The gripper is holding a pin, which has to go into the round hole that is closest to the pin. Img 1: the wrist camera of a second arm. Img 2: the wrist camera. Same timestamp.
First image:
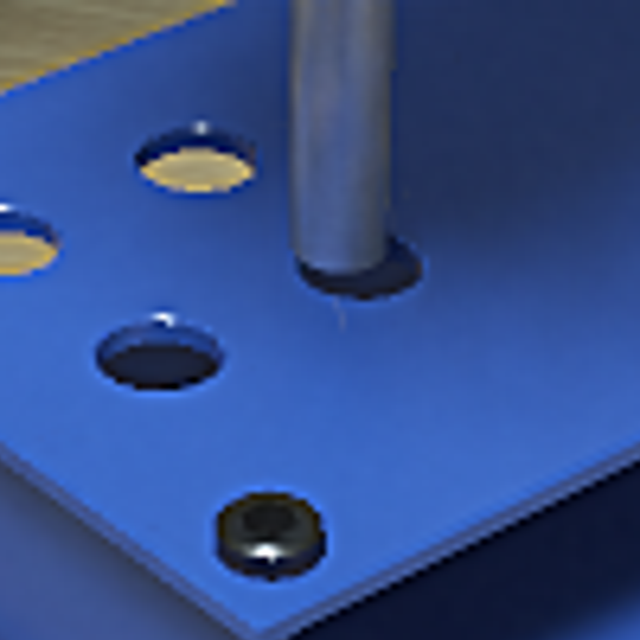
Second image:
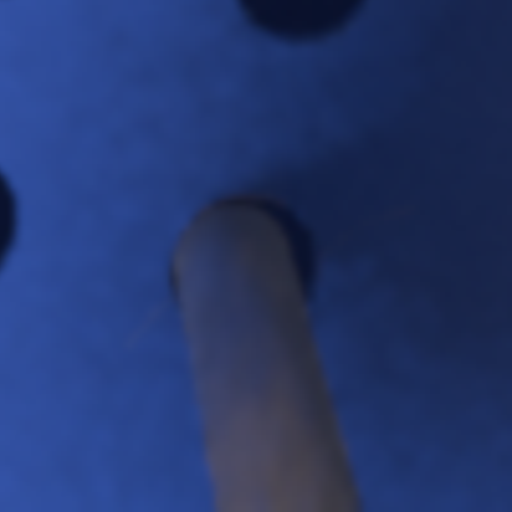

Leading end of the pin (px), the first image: (339, 245)
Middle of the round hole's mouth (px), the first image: (360, 264)
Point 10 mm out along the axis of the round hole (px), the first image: (360, 121)
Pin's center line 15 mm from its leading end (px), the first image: (341, 28)
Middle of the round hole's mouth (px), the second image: (245, 271)
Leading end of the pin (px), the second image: (232, 261)
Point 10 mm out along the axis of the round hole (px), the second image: (266, 338)
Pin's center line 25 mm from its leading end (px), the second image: (278, 463)
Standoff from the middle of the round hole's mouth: 1.4 mm
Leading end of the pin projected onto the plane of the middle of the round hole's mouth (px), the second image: (229, 253)
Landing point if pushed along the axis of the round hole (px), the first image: (339, 264)

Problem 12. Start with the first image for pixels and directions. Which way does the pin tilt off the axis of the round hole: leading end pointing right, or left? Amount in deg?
Left, 1°

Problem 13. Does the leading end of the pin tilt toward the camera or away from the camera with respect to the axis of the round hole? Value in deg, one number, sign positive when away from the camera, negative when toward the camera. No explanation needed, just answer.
2

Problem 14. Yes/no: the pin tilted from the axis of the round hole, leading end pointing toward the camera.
No

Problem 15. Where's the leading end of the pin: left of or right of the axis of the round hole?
Left
